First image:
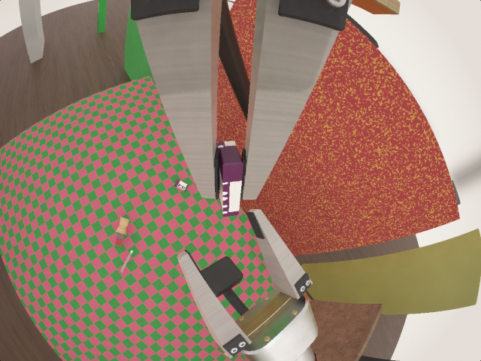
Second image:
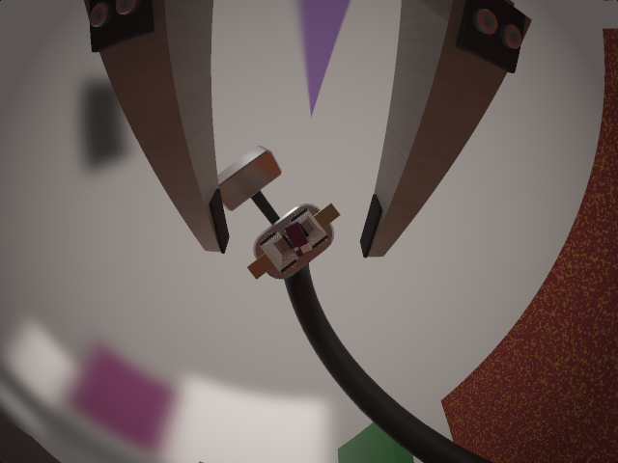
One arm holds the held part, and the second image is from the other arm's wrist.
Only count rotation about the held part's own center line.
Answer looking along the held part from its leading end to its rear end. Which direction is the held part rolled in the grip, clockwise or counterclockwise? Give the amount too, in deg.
clockwise, 12°

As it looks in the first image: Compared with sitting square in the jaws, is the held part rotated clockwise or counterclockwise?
counterclockwise
